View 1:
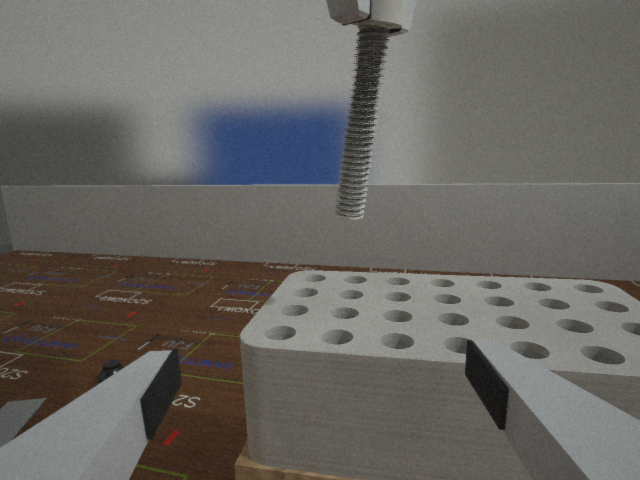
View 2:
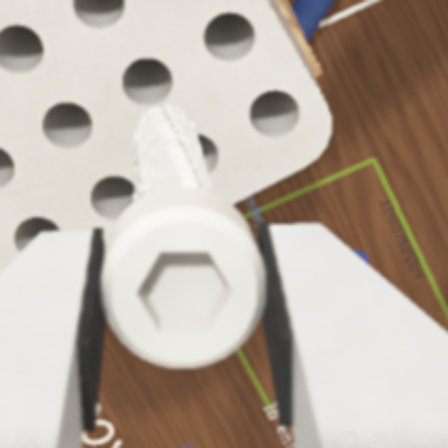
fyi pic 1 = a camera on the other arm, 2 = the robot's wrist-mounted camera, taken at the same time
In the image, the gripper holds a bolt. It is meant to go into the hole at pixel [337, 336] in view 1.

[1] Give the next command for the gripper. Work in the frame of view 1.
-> Tilt the bolt's back end 8° left and 8° away from the camera, pivoting on its tip. Move the bolt 0.5 cm left and 1.5 cm towards the camera. Then push it straight in.
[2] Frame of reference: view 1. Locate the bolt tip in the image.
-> (349, 215)
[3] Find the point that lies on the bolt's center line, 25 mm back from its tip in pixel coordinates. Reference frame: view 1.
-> (357, 153)
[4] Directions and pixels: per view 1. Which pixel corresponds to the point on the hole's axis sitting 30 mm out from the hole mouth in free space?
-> (335, 263)
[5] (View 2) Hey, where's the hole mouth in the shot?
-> (229, 37)
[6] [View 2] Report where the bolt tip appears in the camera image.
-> (165, 133)
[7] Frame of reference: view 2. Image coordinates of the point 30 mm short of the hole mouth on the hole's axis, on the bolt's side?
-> (239, 81)
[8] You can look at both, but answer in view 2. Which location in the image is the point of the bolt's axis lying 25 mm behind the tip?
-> (169, 167)
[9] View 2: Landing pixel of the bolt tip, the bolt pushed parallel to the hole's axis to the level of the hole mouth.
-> (165, 57)
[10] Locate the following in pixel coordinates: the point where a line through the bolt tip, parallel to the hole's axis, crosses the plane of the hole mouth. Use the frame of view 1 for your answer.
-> (350, 320)
